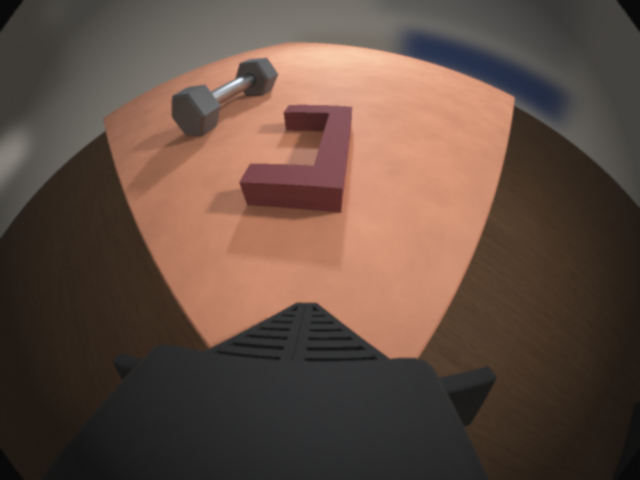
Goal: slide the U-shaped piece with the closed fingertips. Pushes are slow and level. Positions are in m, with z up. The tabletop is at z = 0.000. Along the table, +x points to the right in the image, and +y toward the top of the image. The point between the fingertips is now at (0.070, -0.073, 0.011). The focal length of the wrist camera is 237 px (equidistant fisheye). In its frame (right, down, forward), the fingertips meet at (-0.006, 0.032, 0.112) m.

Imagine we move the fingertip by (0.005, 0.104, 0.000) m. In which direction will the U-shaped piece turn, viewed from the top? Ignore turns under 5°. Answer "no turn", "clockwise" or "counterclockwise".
no turn

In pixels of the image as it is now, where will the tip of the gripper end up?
(318, 171)
